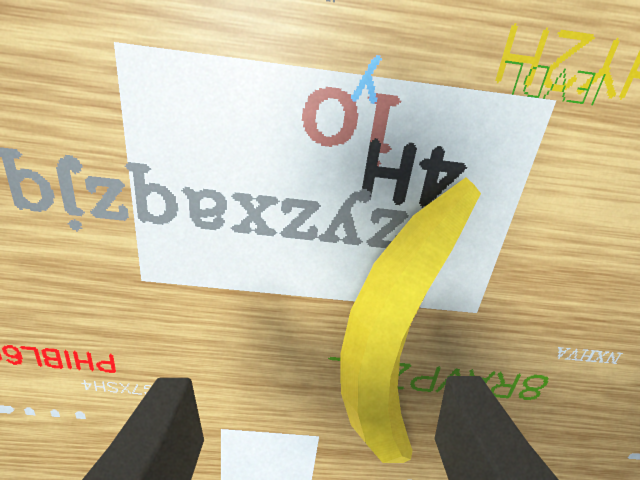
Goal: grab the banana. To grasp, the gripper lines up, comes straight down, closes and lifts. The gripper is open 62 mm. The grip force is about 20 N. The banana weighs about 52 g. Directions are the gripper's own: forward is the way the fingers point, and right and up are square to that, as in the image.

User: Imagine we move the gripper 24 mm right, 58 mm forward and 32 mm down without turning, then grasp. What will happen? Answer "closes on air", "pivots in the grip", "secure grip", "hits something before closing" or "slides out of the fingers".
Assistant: secure grip

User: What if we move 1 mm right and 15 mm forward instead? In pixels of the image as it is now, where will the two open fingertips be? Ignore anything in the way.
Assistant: (216, 367) and (425, 366)

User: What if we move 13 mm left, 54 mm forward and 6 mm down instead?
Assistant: (211, 306) and (361, 306)
